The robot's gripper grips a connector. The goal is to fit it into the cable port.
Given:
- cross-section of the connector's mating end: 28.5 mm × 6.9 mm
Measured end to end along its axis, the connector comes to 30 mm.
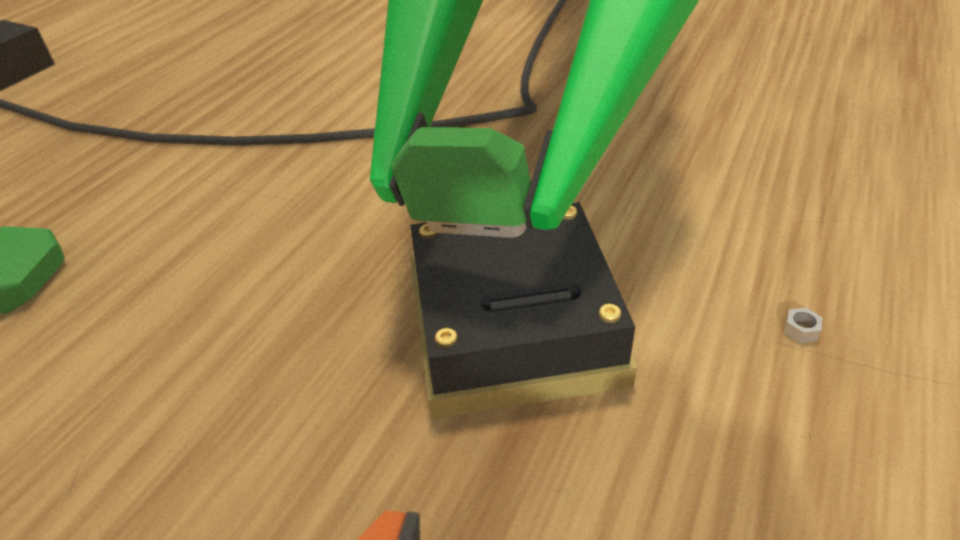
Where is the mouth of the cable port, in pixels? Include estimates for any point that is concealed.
(530, 297)
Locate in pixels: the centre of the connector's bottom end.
(476, 227)
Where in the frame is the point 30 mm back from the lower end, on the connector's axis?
(450, 137)
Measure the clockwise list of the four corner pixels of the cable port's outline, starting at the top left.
(478, 295), (577, 281), (583, 298), (483, 313)
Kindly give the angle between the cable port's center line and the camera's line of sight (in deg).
45 degrees
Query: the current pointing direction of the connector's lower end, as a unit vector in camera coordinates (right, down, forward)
[0.20, 0.70, 0.69]
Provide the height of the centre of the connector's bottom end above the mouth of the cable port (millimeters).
17 mm
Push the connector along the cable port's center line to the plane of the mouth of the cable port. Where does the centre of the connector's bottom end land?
(479, 271)
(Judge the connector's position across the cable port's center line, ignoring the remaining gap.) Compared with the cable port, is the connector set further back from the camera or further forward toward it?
Further back
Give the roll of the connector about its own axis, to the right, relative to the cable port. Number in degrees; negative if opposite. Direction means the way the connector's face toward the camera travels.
-28
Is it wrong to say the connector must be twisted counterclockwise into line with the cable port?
No
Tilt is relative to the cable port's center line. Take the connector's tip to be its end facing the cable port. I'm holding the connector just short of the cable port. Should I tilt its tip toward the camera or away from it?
Toward the camera.
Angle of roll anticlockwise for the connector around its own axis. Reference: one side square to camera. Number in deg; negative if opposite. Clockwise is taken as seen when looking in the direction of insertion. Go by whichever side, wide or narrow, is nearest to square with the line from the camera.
-29
